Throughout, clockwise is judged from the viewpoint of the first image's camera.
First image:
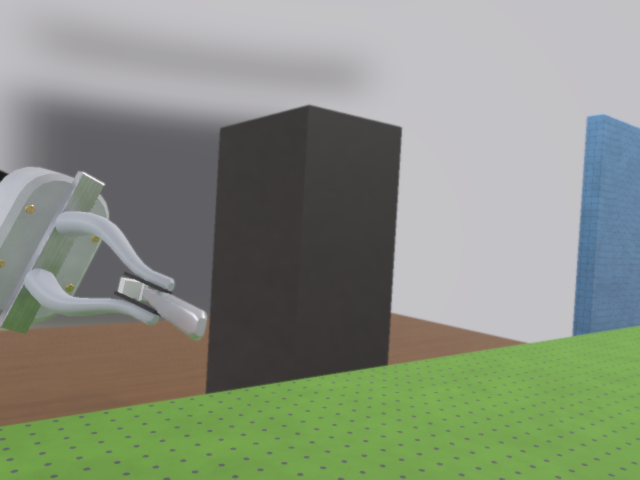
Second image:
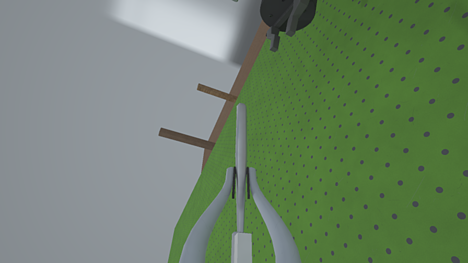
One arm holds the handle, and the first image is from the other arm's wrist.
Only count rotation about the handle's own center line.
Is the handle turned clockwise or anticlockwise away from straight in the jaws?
Anticlockwise
